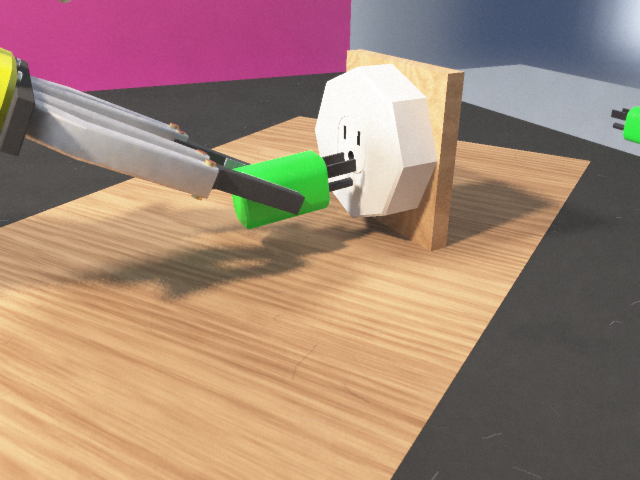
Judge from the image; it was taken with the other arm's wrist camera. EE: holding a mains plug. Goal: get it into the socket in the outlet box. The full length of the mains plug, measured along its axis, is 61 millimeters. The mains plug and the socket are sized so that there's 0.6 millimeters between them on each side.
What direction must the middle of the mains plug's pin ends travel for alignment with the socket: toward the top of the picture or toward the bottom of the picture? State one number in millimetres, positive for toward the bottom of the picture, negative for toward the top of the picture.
-12.8
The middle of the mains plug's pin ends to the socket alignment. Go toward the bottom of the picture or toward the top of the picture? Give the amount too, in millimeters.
up, 12.8 mm
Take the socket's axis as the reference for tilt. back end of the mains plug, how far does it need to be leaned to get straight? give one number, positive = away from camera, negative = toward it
-8°
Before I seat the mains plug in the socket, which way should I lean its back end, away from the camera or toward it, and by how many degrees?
Toward the camera, by 8 degrees.
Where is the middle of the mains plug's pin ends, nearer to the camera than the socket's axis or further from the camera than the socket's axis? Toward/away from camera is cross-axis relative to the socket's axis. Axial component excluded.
nearer
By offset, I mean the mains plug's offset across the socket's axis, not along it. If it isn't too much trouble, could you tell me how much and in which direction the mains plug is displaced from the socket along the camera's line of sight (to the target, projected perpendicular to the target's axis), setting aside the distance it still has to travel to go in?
3.5 mm toward the camera
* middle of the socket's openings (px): [351, 145]
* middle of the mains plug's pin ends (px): [350, 170]
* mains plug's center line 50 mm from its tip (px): [259, 194]
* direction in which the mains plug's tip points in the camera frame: [0.90, -0.27, 0.34]
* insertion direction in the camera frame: [0.86, -0.21, 0.47]
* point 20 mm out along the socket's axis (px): [318, 150]
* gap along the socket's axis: 5.1 mm
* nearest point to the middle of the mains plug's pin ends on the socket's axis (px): [343, 146]
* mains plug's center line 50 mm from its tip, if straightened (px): [262, 187]
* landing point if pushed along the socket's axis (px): [359, 169]
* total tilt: 9°
